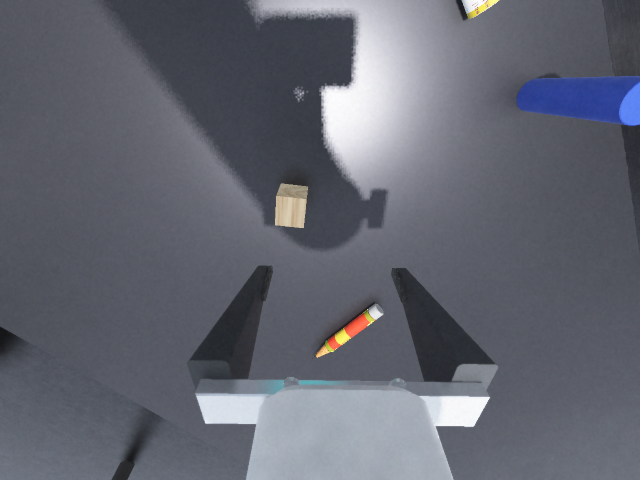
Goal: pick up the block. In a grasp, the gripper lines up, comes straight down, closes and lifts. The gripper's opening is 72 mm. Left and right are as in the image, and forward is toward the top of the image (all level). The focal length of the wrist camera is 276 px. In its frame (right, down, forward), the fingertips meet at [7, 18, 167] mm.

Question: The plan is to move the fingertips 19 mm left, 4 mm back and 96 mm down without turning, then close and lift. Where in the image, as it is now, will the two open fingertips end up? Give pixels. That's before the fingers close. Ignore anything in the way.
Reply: [268, 210] and [346, 212]

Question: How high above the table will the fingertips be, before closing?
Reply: 18 mm

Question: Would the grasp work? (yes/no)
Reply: yes

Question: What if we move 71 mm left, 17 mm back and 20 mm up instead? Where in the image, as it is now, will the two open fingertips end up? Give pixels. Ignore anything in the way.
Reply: [145, 314] and [271, 316]

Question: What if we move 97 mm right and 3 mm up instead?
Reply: [434, 271] and [554, 274]

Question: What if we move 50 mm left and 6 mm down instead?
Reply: [193, 263] and [309, 265]

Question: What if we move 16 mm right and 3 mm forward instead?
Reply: [298, 265] and [417, 267]
